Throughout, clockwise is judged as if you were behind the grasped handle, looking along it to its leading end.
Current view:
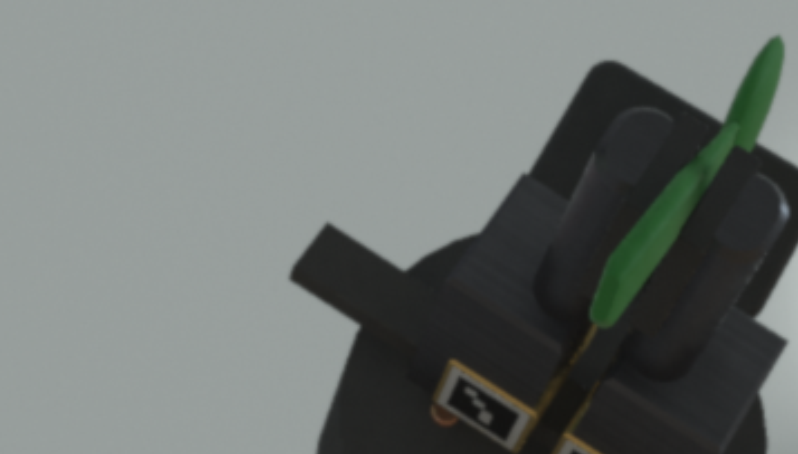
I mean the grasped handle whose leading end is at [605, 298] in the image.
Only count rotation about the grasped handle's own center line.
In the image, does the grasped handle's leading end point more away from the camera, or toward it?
toward
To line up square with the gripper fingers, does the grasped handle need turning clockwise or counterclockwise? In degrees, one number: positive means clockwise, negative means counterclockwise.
-11
